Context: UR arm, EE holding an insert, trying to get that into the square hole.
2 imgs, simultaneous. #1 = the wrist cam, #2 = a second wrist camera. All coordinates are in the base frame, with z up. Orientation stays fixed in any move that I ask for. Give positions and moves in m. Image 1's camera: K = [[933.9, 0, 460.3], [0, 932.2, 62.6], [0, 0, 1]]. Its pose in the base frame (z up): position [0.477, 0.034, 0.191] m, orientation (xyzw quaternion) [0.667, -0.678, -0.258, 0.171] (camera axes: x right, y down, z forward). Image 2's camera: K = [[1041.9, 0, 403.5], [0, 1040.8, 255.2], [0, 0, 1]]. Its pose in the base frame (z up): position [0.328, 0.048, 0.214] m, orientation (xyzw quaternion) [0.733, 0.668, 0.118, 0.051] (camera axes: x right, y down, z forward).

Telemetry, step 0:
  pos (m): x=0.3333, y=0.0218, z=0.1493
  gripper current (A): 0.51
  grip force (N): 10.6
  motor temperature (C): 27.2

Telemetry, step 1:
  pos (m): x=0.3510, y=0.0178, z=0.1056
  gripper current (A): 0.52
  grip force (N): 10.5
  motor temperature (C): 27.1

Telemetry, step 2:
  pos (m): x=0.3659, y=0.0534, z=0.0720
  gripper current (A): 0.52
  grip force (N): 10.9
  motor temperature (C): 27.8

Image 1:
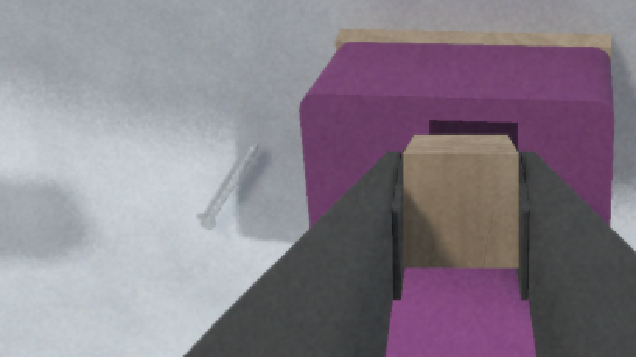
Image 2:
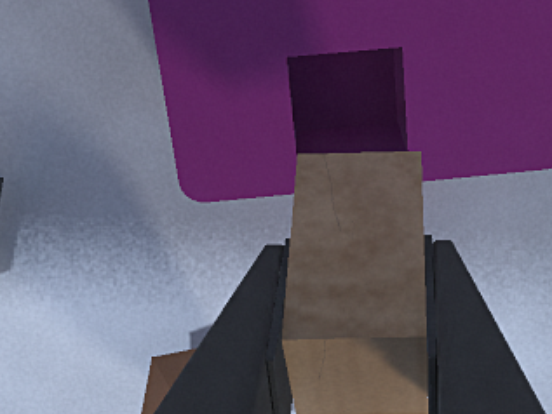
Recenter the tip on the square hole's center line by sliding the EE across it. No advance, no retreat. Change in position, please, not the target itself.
x=-0.0062, y=0.0000, z=0.0016
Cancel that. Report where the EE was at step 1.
x=0.3510, y=0.0178, z=0.1056
